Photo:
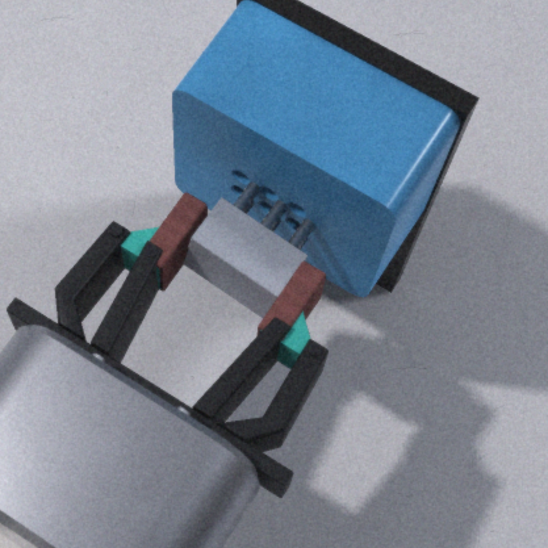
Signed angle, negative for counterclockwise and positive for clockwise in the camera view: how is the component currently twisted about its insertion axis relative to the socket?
7°
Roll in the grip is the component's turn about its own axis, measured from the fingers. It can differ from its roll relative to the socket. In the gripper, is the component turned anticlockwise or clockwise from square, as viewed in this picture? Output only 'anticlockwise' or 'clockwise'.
clockwise
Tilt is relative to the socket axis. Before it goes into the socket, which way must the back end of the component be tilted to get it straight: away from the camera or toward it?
The back end must be tilted 2° away from the camera.
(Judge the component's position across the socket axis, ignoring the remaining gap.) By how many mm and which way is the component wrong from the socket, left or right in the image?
5.6 mm right
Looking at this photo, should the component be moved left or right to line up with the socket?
It should be moved left.
